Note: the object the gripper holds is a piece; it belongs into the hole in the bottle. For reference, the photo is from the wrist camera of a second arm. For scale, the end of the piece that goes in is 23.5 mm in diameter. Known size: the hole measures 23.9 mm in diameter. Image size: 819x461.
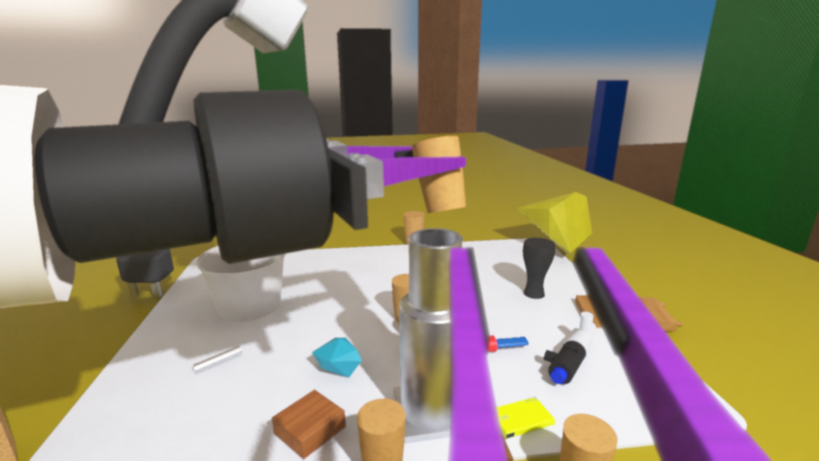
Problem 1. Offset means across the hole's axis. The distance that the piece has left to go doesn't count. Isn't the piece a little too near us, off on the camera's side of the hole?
No
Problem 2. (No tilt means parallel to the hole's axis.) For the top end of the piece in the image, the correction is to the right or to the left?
right
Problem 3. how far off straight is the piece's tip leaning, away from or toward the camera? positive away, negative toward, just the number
-18°
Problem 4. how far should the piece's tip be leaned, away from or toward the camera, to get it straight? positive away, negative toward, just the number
+18°
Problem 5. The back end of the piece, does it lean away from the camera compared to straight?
Yes
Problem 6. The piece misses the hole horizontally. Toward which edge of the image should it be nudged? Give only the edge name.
left
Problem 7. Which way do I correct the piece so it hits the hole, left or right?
left
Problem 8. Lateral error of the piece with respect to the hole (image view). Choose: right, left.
Right
